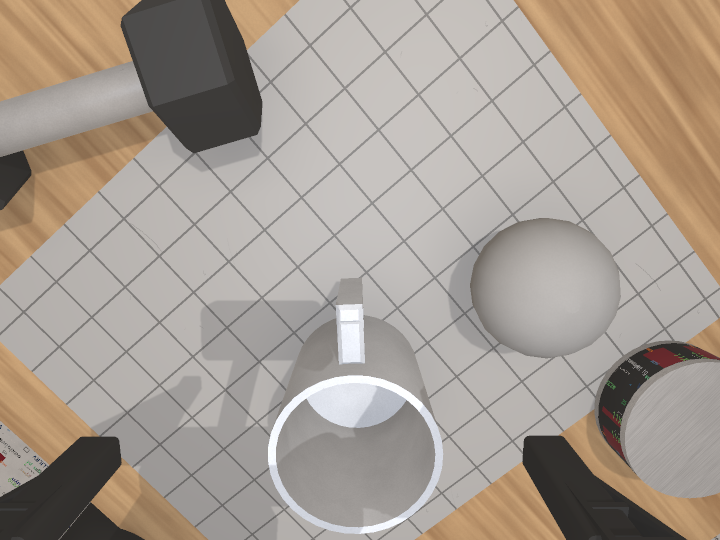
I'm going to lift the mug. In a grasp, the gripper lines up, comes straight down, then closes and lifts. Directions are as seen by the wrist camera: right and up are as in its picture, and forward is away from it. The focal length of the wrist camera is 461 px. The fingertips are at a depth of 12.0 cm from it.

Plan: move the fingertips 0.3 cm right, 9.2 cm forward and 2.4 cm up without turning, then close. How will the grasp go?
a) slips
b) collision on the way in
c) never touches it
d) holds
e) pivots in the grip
d
